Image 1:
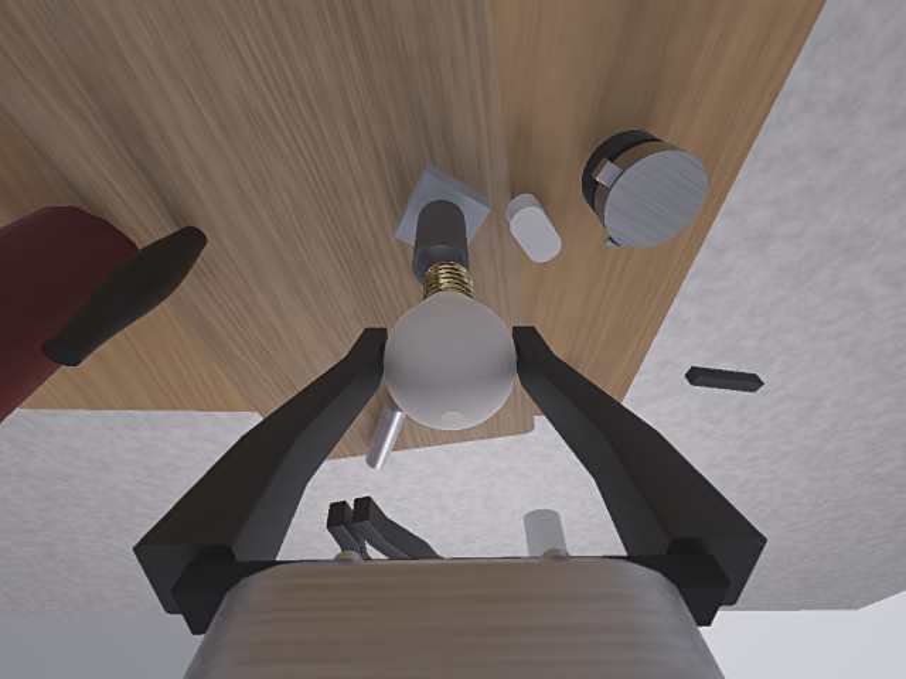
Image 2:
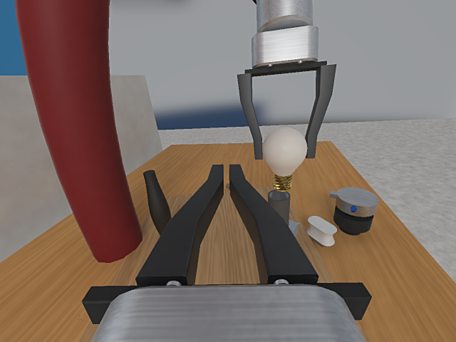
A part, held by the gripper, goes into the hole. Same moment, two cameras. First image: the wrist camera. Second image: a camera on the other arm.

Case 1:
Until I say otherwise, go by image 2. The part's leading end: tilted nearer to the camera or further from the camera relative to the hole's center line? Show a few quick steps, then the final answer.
If it were straight, the part would be seen about 60° from end-on
It's seen about 56° from end-on
Its tail end leans 60 - 56 = 4° nearer to the camera, so its leading end points further from the camera
Final answer: Further
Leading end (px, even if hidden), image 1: (447, 280)
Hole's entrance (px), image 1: (440, 266)
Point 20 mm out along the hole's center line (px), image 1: (440, 286)
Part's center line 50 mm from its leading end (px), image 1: (449, 347)
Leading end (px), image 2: (281, 187)
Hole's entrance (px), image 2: (278, 195)
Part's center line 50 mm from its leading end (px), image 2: (283, 155)
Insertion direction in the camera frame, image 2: [0.09, 0.90, 0.42]
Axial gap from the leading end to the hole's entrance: 13.7 mm
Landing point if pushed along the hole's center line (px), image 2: (281, 195)
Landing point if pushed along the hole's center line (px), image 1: (447, 267)
